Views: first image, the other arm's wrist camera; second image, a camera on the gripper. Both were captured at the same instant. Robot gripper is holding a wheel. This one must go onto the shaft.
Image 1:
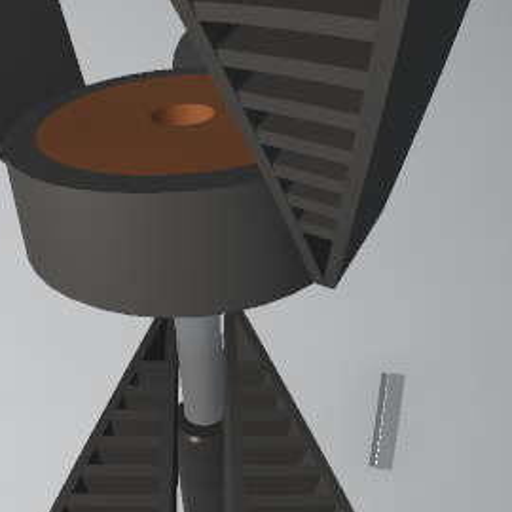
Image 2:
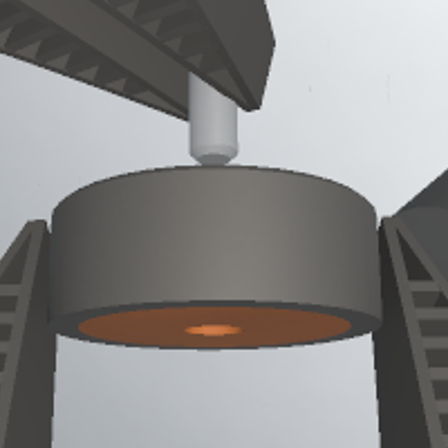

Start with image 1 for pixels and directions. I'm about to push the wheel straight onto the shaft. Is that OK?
Yes. It's lined up and straight, so push it straight on.
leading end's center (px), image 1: (190,222)
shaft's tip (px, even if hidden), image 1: (193,275)
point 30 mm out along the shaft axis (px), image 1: (176,70)
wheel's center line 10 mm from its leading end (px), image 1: (185,154)
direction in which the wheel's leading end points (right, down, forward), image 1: [0.06, 0.76, 0.65]
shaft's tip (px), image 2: (213,159)
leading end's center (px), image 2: (214,218)
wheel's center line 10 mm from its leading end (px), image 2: (214,290)
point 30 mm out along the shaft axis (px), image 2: (215,373)
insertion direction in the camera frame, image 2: [-0.01, -0.98, 0.19]
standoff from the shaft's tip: 8.6 mm
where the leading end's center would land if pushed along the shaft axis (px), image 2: (213,160)
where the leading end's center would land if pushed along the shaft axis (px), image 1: (195,275)
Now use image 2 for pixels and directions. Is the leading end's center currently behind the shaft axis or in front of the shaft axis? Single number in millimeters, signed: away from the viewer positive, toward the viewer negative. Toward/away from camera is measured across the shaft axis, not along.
+0.3
